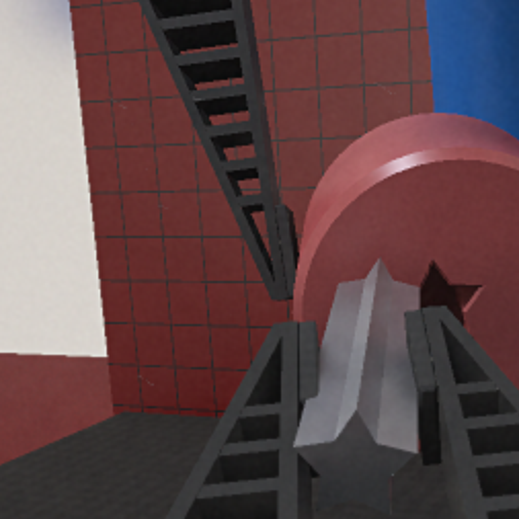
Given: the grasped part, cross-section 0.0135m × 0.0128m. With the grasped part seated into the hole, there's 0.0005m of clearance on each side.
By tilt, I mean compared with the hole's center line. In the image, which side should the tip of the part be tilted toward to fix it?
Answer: Left
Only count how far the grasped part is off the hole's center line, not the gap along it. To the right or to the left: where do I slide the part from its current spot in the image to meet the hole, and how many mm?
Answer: To the right, 10 mm
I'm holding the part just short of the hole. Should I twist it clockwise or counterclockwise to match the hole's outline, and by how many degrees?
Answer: Counterclockwise, 10 degrees.
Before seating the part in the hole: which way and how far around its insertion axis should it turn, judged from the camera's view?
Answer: counterclockwise 10°
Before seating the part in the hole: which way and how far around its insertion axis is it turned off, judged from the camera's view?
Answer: clockwise 10°
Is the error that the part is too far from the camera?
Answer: No
